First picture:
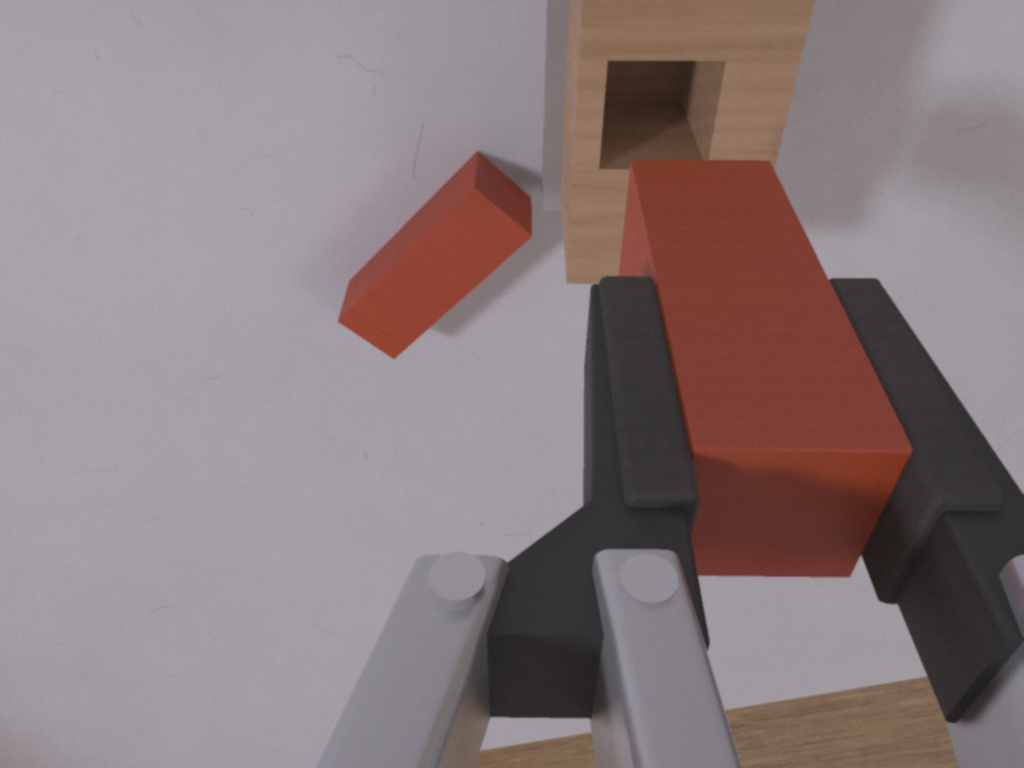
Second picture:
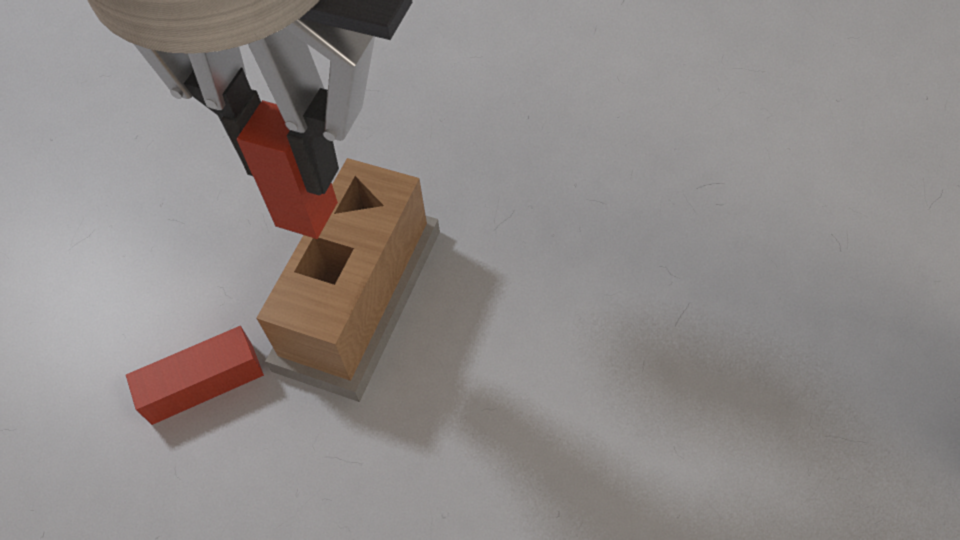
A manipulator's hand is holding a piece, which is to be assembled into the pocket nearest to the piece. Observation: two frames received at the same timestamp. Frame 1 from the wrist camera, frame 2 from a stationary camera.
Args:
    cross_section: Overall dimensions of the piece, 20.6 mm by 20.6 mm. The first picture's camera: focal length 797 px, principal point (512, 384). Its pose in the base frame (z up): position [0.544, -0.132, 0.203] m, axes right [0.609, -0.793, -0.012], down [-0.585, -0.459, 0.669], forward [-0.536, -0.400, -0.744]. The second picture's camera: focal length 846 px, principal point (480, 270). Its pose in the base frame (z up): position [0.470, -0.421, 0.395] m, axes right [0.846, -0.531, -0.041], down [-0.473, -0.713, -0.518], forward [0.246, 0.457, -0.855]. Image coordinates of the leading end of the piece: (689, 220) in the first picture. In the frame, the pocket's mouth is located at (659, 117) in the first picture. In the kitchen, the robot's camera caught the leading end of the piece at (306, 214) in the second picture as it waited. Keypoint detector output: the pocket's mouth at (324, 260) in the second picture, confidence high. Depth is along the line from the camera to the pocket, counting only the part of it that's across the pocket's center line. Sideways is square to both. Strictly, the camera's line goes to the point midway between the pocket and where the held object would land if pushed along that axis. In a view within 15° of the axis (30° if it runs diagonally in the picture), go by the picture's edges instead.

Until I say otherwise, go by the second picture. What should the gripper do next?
It's lined up and straight, so slide it straight in.
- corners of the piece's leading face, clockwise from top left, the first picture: (630, 158), (769, 159), (742, 275), (618, 274)
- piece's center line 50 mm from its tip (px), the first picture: (758, 451)
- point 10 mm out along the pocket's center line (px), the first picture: (666, 140)
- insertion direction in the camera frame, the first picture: [0.01, -0.67, 0.74]
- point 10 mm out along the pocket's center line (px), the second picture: (319, 248)
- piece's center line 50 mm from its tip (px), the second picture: (279, 141)
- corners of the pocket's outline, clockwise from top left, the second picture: (313, 236), (354, 248), (334, 285), (293, 272)
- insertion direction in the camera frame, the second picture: [0.04, 0.52, 0.85]
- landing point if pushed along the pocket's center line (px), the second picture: (324, 260)
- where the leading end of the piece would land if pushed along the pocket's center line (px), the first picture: (659, 118)

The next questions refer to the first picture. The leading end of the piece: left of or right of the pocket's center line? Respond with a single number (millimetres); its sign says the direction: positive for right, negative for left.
0
